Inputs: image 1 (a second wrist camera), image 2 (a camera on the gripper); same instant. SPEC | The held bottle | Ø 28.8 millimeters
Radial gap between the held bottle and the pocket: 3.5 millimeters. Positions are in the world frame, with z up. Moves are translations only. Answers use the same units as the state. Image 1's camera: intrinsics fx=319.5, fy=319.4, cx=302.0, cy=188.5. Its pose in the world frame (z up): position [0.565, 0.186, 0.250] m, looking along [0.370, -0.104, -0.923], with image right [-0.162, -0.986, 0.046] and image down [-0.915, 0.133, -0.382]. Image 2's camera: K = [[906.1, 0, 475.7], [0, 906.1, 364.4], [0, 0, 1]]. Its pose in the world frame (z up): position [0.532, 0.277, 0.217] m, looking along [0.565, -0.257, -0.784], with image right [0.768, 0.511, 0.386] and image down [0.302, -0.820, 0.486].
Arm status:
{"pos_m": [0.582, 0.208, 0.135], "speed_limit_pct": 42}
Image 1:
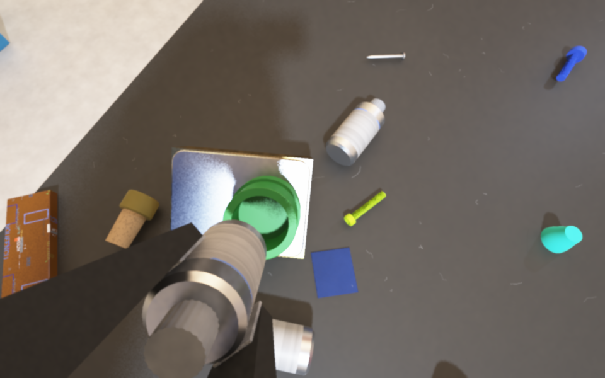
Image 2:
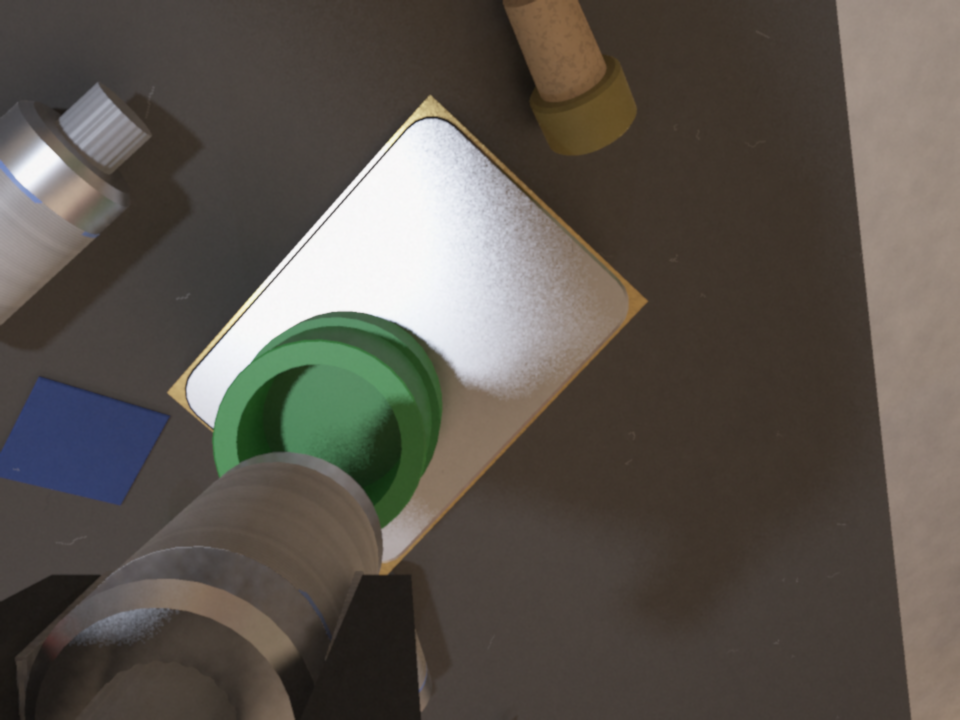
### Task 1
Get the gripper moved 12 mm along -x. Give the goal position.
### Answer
[0.570, 0.208, 0.135]
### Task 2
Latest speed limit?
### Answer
42%
